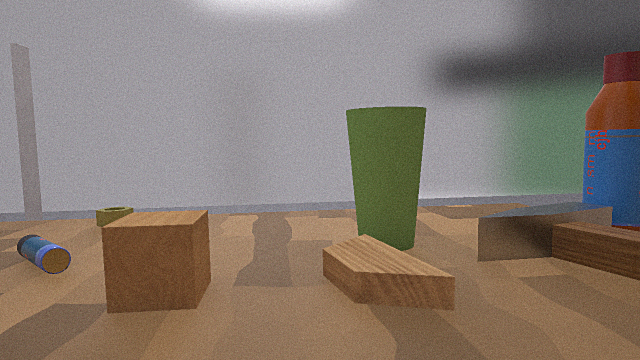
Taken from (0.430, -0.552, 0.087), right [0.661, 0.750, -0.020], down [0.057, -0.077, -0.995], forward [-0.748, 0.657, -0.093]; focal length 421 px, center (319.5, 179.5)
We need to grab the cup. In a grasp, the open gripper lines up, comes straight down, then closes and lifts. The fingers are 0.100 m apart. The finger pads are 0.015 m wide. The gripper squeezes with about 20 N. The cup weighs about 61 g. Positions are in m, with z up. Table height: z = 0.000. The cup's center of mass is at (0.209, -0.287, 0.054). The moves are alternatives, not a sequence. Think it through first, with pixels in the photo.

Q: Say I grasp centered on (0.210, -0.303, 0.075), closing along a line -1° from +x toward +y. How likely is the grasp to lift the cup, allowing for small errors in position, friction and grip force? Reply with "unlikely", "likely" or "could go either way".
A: Open fingertips: (330, 154) and (426, 155)
Their height above the table: 0.075 m
Way in: clear.
The fingers overlap it by 0.036 m from their tips.
Width at the pads: 0.060 m
Once gripped, the pads press on it about 20° from head-on.
Weight: about 61 g
Center of mass: (385, 179), 0.017 m horizontally from the middle of where it's gripped
The pads can hold that.
Answer: likely

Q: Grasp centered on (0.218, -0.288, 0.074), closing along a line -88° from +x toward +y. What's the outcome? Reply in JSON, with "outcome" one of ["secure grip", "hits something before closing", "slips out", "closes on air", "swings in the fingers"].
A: Open fingertips: (350, 157) and (427, 152)
Their height above the table: 0.074 m
Way in: clear.
The fingers overlap it by 0.036 m from their tips.
Width at the pads: 0.063 m
Once gripped, the pads press on it about 5° from head-on.
Weight: about 61 g
Center of mass: (385, 179), 0.009 m horizontally from the middle of where it's gripped
The pads can hold that.
Answer: {"outcome": "secure grip"}

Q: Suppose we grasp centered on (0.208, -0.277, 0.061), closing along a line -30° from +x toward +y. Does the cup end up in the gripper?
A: Open fingertips: (373, 166) and (418, 175)
Their height above the table: 0.061 m
Way in: clear.
The fingers overlap it by 0.049 m from their tips.
Width at the pads: 0.065 m
Once gripped, the pads press on it about 10° from head-on.
Weight: about 61 g
Center of mass: (385, 179), 0.008 m horizontally from the middle of where it's gripped
The pads can hold that.
Answer: Yes
